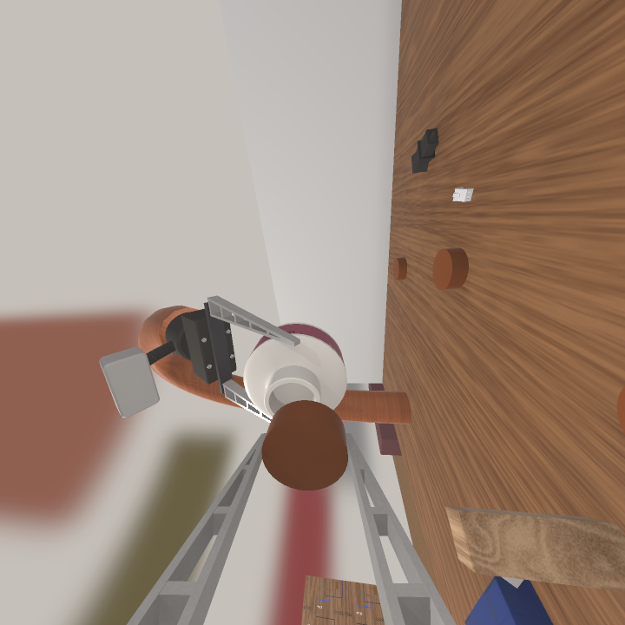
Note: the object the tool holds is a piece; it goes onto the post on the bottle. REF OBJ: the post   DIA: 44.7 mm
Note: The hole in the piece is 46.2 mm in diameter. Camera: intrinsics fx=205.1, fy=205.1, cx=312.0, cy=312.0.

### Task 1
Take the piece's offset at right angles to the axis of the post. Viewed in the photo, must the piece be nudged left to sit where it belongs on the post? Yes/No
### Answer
Yes
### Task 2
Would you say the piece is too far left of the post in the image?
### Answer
No
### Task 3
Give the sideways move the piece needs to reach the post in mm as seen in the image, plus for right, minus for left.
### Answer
-12.1 mm
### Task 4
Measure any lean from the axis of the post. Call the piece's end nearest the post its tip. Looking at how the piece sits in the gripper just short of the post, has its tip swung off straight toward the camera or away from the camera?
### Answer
Its tip has swung 5° away from the camera.
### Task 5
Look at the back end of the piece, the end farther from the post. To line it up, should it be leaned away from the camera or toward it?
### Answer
Away
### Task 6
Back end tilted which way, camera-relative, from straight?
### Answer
Toward the camera.
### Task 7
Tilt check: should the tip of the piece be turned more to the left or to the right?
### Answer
left
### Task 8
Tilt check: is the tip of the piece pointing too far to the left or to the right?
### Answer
right
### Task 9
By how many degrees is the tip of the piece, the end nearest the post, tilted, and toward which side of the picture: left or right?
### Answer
4° to the right
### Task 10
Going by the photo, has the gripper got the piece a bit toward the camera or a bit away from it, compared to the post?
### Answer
A bit toward the camera, 2.0 mm.
